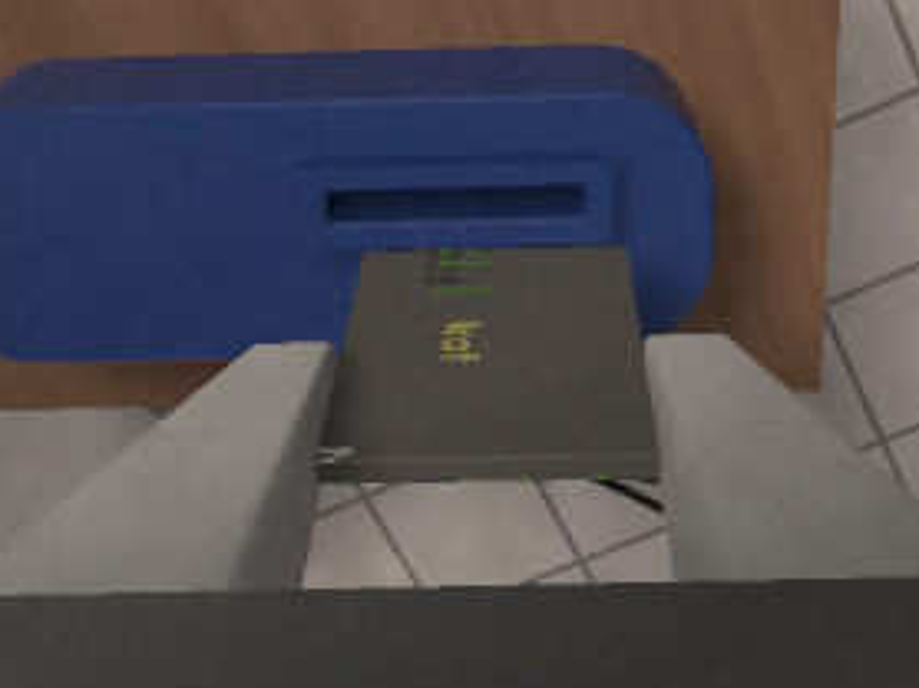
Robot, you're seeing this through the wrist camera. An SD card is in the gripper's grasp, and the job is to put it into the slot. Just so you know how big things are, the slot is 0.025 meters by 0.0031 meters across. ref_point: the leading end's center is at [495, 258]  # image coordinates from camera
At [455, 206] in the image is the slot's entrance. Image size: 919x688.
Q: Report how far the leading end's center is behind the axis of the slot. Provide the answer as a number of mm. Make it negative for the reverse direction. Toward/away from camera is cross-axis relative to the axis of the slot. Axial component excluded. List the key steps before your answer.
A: Leading end at [495, 258], slot at [455, 206]
Gap along the axis ≈ 7.1 mm
Pushed straight in, it lands at [496, 226]
Its miss has a component of 17.3 px away from the viewer
Scale that way ≈ 9.52 px/mm
Offset = 17.3 / 9.52 = 1.8 mm
Answer: +1.8

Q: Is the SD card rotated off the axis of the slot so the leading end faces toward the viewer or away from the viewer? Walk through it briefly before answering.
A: Leading end at [495, 258]
30 mm back along its center line: [488, 453]
If it were straight, that would be at [490, 438]
The difference has a component of 15.0 px away from the viewer
At about 12.26 px/mm, that's 15.0 / 12.26 = 1.2 mm
Its back end leans asin(1.2 / 30) = 2° that way, so its leading end points toward the viewer
Answer: Toward

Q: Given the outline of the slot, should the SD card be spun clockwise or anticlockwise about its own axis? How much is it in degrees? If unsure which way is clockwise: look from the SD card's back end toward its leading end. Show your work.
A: Across its leading end, its midline runs from [365, 260] to [626, 255]
Matched to the slot, that would run from [365, 261] to [626, 255]
So it's rolled about 0°
Answer: 0 deg

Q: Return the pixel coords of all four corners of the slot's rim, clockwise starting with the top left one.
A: [325, 195], [585, 188], [585, 218], [327, 224]

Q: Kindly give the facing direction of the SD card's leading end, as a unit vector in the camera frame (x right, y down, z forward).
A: [0.01, -0.35, 0.94]

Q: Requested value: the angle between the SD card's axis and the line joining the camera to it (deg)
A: 27
